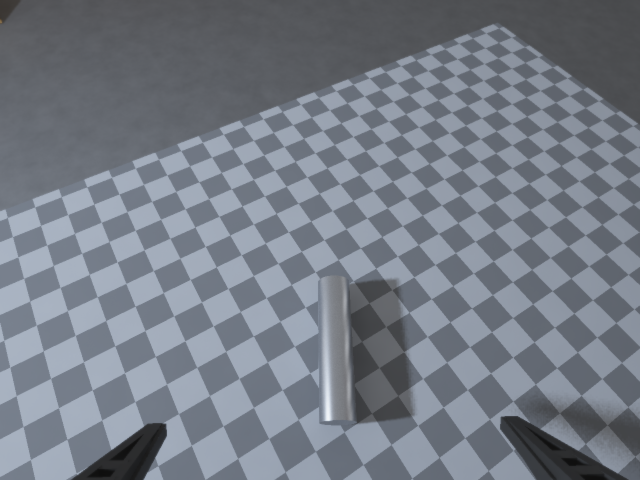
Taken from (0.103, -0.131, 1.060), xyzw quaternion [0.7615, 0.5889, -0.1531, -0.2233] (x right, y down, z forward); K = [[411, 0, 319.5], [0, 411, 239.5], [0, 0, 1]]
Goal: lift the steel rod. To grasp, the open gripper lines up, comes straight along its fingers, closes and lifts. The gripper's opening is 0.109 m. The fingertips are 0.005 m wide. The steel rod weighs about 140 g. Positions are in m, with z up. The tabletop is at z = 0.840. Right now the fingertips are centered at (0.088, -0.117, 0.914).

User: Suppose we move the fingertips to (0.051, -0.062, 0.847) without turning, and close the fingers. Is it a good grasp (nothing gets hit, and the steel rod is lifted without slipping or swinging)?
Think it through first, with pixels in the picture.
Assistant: Open fingertips: (303, 341) and (507, 338)
Their height above the table: 0.007 m
Way in: clear.
The fingers overlap it by 0.016 m from their tips.
Width at the pads: 0.017 m
Once gripped, the pads press on it head-on.
Weight: about 140 g
Center of mass: (335, 346)
The pads can hold that.
Answer: Yes.

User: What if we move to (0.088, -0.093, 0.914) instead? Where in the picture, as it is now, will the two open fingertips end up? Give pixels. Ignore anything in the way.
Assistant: (239, 409) and (561, 403)
